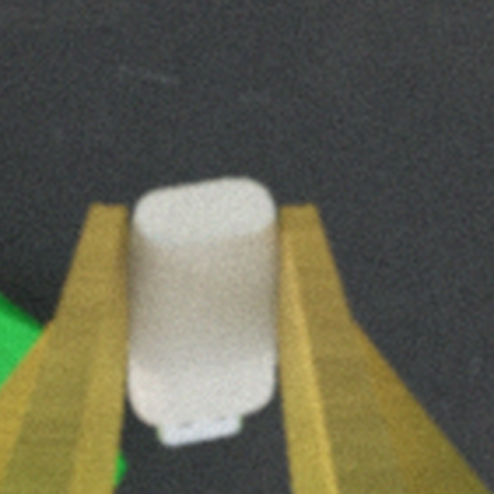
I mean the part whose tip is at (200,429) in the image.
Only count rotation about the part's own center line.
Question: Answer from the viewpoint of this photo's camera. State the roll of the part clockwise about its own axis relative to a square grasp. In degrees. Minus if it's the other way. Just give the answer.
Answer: -14.2
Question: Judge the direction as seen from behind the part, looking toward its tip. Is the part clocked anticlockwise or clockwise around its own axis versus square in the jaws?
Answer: anticlockwise
